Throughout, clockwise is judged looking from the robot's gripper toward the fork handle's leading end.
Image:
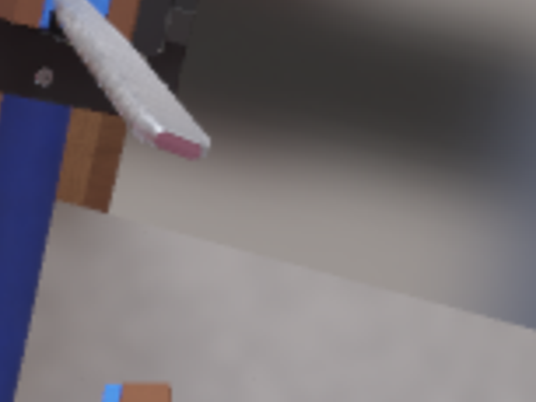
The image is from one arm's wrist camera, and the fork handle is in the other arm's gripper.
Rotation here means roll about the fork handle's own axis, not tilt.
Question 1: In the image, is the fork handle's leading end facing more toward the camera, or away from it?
Toward
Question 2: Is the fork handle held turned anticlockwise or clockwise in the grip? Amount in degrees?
Anticlockwise, 10°
